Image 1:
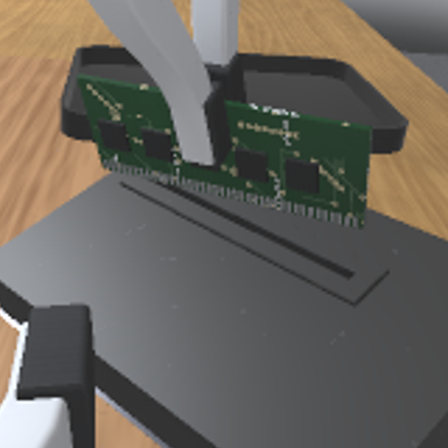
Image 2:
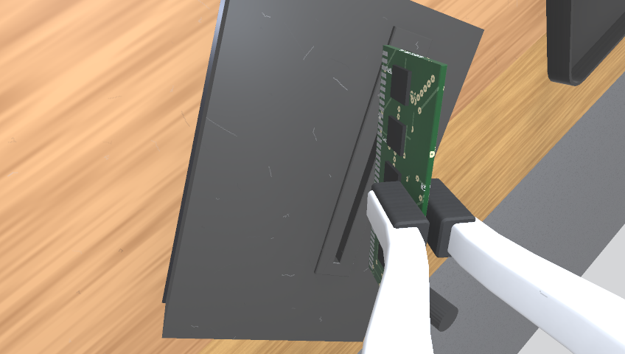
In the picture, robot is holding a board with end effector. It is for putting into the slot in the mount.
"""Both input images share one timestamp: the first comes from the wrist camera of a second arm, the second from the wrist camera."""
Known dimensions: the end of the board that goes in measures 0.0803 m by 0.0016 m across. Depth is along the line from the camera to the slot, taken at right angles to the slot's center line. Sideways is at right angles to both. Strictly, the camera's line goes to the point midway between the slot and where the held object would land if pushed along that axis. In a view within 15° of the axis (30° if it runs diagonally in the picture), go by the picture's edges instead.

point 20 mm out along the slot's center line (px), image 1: [229, 163]
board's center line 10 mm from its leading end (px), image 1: [221, 168]
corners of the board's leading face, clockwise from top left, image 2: [382, 51], [387, 51], [372, 262], [368, 262]
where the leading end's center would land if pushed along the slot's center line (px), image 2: [364, 161]
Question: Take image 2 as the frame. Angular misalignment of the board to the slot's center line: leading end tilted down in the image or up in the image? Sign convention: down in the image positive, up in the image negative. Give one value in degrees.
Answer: -5.9
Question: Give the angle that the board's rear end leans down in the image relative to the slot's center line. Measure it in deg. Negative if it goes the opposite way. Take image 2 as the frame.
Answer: 5.9
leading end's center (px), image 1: [224, 195]
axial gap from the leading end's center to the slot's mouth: 10.3 mm
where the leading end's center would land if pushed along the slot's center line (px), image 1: [229, 223]
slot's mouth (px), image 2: [369, 166]
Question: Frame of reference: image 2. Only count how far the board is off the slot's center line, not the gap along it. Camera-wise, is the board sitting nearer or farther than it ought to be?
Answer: nearer
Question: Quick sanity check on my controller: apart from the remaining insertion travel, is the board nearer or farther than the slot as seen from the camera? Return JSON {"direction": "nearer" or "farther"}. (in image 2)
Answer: {"direction": "nearer"}
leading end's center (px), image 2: [376, 171]
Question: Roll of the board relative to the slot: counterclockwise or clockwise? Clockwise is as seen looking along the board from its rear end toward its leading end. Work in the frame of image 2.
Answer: counterclockwise
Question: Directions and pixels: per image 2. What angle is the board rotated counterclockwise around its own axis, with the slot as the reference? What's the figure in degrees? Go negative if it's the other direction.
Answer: 18.8
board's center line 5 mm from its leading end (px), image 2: [382, 178]
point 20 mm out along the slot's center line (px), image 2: [395, 187]
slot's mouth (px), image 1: [238, 220]
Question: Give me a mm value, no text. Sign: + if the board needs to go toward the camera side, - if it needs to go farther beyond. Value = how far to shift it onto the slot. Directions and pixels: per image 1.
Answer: -0.7
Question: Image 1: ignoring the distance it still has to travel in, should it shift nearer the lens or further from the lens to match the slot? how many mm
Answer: further from the lens, 0.7 mm
